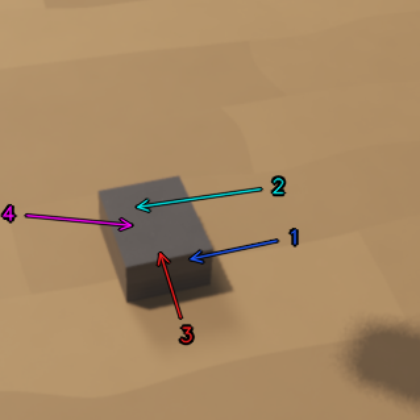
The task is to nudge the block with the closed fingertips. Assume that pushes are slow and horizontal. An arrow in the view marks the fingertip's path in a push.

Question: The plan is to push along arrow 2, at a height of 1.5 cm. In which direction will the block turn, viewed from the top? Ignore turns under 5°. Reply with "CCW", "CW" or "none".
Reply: CCW
